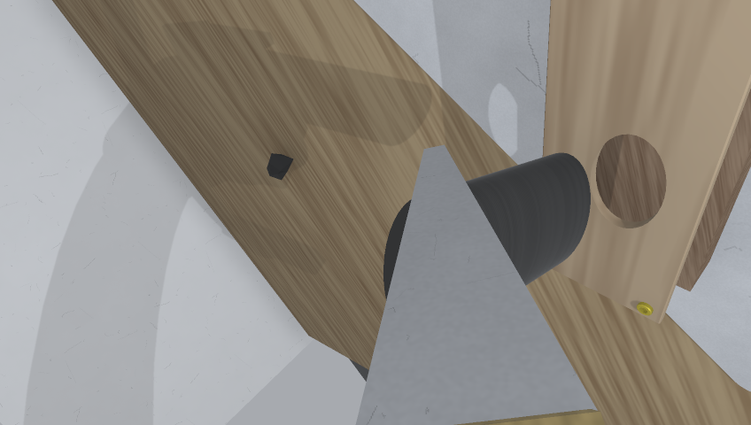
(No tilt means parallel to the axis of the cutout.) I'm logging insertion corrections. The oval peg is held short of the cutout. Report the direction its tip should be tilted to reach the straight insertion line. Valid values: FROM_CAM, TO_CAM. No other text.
TO_CAM
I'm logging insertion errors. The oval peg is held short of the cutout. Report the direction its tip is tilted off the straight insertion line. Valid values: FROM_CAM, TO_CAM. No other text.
FROM_CAM
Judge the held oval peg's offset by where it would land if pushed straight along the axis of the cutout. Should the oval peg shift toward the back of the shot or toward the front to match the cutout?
Toward the front
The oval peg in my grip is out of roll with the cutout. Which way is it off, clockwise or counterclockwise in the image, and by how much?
Counterclockwise, by 4°.
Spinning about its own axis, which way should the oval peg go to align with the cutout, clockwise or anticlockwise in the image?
It should go clockwise.
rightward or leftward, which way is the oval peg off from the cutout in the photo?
leftward
